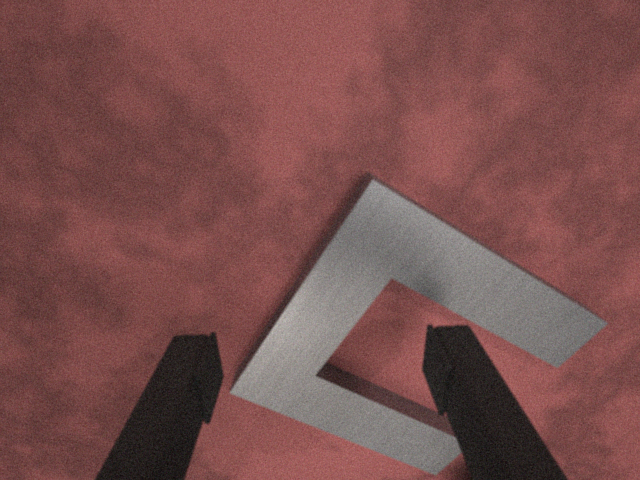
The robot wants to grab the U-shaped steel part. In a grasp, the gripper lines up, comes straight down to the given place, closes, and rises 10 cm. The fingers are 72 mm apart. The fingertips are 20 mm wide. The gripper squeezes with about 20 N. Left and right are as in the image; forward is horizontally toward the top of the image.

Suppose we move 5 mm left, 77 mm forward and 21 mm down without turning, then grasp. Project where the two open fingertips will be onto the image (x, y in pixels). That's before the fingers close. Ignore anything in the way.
[193, 120] and [420, 112]

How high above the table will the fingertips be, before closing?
3 mm

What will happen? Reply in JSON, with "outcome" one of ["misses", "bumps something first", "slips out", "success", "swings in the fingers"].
{"outcome": "misses"}

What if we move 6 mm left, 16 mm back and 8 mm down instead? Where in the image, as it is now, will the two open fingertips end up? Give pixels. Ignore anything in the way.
[214, 372] and [398, 366]
